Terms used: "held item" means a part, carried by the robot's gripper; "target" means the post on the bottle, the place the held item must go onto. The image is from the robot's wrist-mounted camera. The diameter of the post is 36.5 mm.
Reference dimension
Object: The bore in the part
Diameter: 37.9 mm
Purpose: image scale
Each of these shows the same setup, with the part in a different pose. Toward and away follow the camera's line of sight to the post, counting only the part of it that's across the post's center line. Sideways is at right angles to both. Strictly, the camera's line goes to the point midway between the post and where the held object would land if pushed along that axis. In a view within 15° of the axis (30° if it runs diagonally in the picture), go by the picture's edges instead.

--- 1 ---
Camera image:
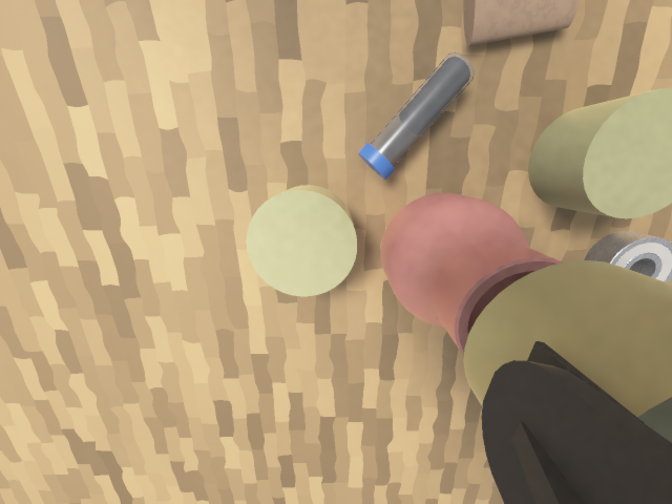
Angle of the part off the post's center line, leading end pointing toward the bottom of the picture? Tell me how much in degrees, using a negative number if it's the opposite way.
0

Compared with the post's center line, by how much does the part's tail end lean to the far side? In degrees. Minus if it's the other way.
0
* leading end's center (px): (557, 348)
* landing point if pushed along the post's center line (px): (524, 320)

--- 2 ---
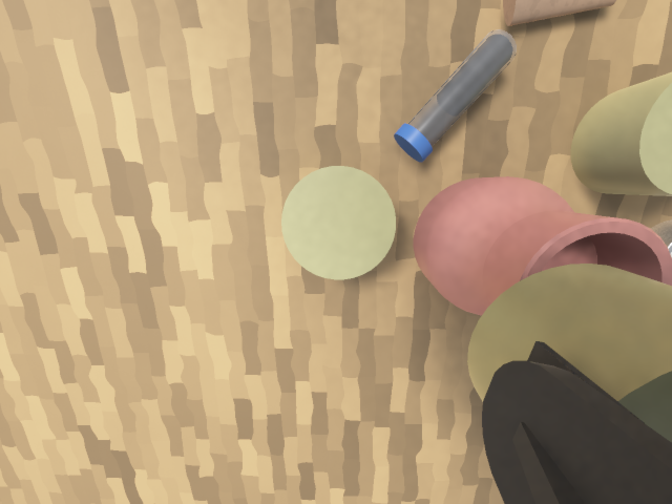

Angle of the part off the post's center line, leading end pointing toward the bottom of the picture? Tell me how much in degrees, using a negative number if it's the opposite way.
-1

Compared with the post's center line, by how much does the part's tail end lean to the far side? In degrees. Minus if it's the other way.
-2

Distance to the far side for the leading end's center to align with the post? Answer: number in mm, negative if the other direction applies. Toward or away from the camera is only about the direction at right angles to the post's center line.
+4
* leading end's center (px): (564, 352)
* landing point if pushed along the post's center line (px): (540, 334)

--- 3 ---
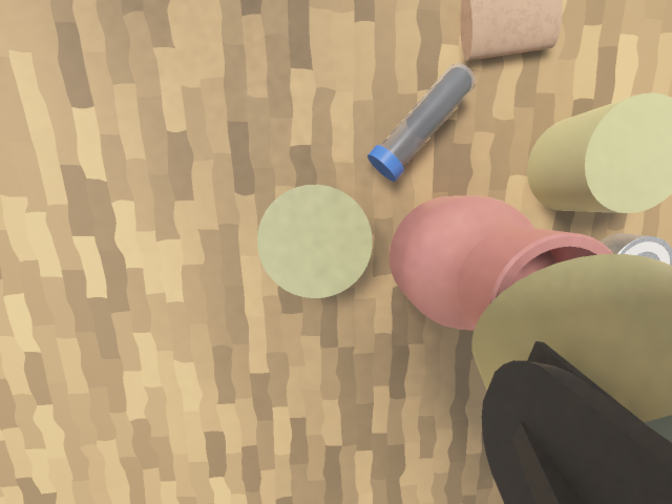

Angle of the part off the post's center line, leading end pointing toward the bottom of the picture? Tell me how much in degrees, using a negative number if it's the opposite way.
-20

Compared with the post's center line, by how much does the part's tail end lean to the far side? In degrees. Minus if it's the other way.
-2

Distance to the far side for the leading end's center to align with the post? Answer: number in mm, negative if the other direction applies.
+3
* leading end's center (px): (574, 337)
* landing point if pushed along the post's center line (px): (537, 317)

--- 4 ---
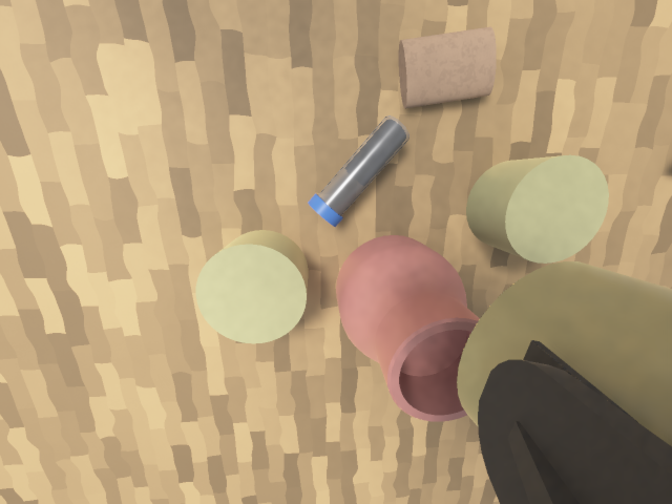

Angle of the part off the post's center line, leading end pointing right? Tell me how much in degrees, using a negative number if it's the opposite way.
-7

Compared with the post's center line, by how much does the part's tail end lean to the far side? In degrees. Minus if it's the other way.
+9

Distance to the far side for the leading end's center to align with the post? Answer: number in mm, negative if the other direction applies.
+6
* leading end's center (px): (537, 350)
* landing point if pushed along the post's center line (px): (494, 317)

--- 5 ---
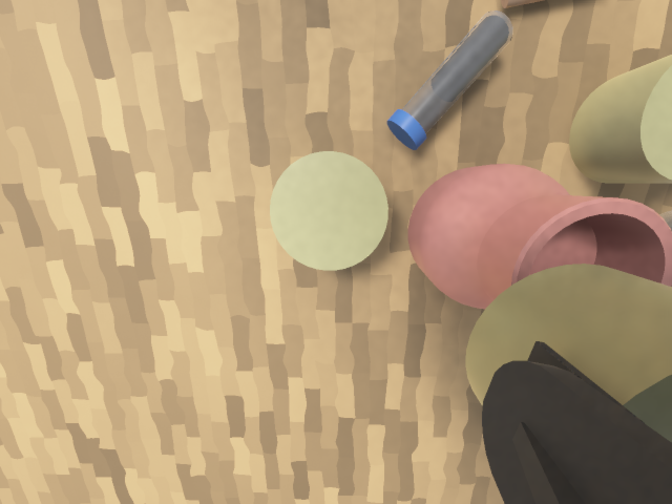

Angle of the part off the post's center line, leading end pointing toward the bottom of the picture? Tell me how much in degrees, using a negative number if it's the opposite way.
0

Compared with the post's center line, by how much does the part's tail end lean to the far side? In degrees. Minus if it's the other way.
0
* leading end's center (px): (560, 352)
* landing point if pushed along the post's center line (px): (544, 340)

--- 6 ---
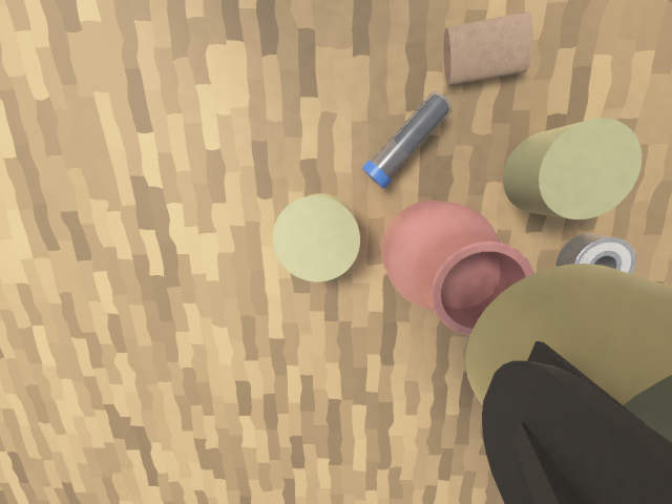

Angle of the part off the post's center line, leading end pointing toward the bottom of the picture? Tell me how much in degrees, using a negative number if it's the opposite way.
0

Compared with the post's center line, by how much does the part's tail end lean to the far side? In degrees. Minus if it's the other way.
0

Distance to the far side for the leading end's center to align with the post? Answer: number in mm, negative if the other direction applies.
0
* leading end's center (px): (560, 352)
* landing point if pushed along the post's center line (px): (483, 291)

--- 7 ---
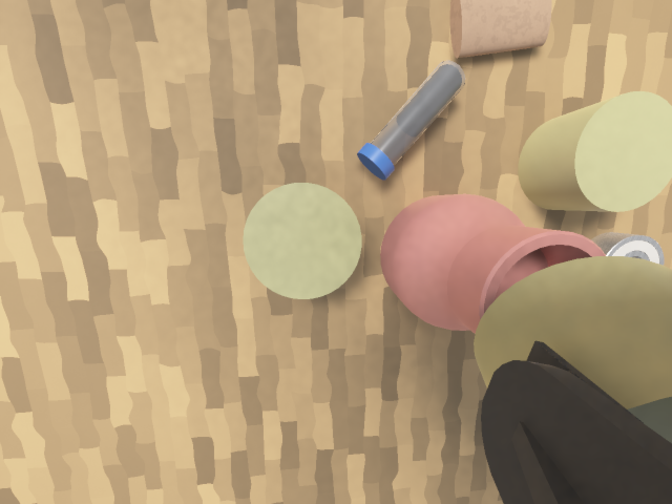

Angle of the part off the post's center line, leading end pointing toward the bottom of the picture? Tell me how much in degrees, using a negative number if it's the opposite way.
-19

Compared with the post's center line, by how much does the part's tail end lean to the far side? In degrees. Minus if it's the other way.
-6
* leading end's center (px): (576, 341)
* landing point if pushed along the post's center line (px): (542, 323)

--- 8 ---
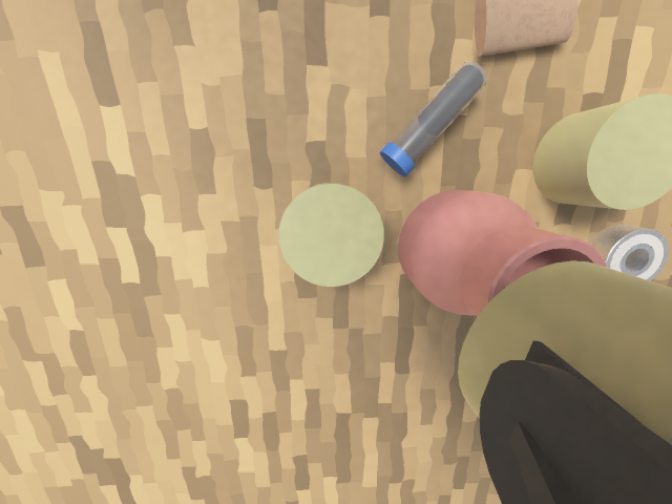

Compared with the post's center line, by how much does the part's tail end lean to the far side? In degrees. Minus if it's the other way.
+6

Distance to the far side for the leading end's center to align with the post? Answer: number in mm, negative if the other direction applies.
+12
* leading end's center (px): (545, 349)
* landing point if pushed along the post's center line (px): (493, 309)
